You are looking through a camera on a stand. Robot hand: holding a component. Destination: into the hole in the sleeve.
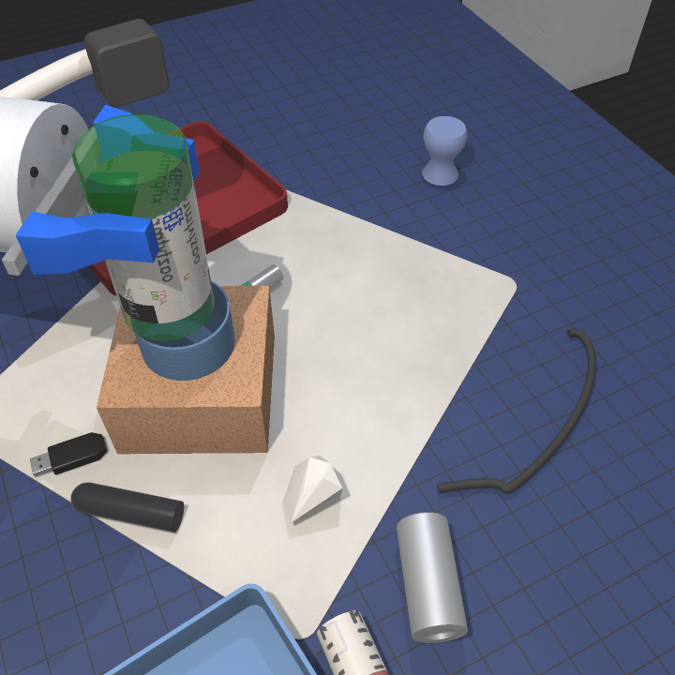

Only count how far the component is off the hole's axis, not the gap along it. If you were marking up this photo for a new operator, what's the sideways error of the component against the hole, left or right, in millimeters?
Left, 6 mm
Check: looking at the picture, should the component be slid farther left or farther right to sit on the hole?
Farther right
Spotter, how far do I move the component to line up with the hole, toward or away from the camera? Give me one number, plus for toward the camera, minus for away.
-3 mm
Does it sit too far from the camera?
No.
